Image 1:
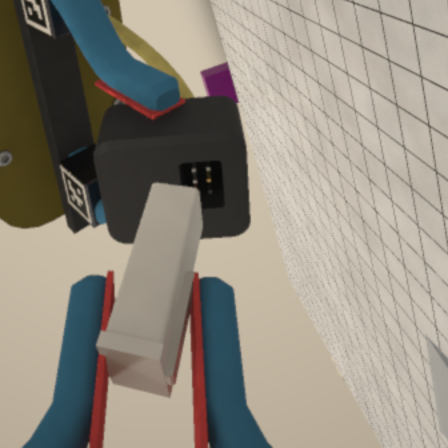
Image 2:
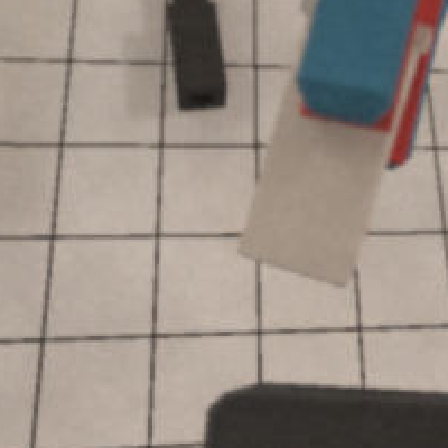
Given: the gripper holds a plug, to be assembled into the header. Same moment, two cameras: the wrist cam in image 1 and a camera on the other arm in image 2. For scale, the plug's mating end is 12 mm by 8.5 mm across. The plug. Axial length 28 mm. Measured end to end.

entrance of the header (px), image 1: (202, 185)
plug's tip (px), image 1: (178, 204)
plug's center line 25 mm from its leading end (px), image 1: (140, 350)
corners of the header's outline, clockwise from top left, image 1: (178, 163), (221, 159), (225, 207), (184, 210)
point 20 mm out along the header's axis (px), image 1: (207, 261)
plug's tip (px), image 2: (296, 265)
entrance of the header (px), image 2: (349, 389)
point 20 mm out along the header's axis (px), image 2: (360, 205)
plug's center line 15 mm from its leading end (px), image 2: (336, 131)
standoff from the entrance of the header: 12 mm
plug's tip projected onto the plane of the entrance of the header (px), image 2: (286, 388)
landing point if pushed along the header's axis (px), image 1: (178, 162)
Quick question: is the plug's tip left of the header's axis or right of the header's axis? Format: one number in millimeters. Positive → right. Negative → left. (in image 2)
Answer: -7
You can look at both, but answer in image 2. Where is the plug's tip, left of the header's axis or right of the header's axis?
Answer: left
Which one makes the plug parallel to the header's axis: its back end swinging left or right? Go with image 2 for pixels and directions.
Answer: left
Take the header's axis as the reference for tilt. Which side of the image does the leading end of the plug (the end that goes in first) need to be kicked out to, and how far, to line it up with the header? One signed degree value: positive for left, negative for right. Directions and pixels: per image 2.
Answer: -13°
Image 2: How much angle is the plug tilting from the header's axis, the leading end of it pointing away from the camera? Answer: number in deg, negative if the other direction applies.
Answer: 15
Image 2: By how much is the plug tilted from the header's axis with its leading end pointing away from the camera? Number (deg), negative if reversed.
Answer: 15
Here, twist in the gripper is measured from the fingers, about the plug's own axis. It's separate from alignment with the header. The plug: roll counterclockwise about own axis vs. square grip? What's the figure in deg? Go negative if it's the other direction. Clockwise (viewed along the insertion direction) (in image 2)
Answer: 8
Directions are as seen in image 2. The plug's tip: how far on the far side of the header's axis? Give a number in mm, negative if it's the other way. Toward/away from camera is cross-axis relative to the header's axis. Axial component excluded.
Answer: -4
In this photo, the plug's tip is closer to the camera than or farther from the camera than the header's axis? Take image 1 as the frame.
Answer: closer
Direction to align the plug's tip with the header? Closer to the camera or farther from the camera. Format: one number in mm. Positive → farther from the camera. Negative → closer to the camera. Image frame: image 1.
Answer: 6
